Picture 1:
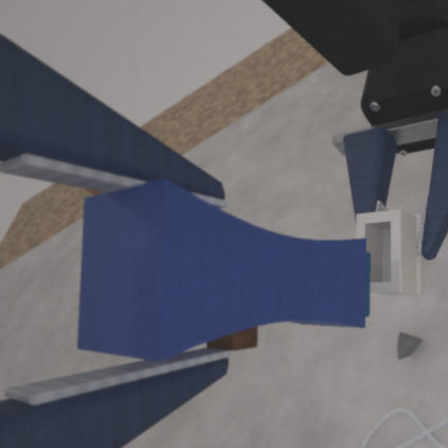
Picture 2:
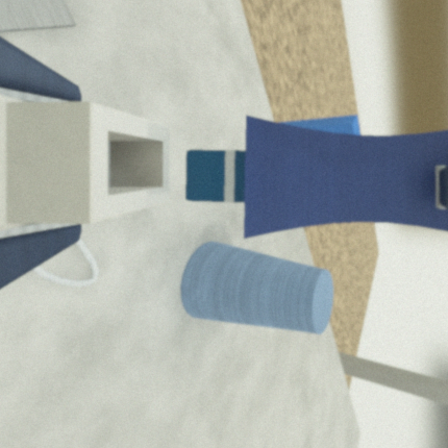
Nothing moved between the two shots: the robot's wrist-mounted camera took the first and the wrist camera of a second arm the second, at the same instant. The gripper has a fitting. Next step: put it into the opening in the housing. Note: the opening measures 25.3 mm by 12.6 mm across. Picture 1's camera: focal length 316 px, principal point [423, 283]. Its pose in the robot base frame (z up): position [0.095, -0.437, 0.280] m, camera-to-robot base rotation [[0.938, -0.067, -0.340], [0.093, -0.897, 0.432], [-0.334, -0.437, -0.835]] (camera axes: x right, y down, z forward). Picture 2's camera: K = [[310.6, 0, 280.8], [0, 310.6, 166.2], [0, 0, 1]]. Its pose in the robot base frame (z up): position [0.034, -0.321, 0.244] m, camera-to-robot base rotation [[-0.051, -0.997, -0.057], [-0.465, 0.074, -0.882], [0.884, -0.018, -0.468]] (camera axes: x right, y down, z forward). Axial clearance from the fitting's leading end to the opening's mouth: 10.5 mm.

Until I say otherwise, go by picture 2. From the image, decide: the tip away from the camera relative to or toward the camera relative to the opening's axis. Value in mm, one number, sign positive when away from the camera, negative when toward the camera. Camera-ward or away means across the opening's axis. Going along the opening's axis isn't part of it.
13.7
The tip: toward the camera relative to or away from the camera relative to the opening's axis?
Away
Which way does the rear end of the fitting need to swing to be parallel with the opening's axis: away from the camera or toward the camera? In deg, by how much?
2 degrees away
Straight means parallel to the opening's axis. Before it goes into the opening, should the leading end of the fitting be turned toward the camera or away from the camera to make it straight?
toward
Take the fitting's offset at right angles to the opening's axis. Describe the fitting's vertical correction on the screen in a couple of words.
Move it up
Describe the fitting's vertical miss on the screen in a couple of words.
Too far down
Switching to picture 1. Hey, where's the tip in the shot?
[357, 284]
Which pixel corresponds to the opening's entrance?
[377, 252]
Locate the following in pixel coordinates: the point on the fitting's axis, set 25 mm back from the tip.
[311, 282]
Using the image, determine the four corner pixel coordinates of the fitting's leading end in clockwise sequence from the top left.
[346, 255], [370, 254], [369, 315], [345, 314]
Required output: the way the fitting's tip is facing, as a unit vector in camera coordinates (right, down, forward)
[0.40, 0.04, 0.91]
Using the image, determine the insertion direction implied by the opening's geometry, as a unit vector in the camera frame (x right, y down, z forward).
[0.39, 0.01, 0.92]
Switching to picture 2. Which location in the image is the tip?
[202, 174]
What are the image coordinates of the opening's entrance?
[140, 163]
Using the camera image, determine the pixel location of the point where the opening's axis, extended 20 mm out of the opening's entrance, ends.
[225, 163]
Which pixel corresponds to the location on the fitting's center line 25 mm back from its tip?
[292, 175]
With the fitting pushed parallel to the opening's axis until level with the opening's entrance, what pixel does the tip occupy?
[164, 174]
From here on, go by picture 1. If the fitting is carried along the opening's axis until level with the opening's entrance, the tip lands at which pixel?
[372, 284]
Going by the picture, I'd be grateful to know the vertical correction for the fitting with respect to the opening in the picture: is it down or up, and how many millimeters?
Up, 13.9 mm
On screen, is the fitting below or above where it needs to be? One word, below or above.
below
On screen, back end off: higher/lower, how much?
Higher, 2°
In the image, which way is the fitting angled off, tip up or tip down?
Tip down
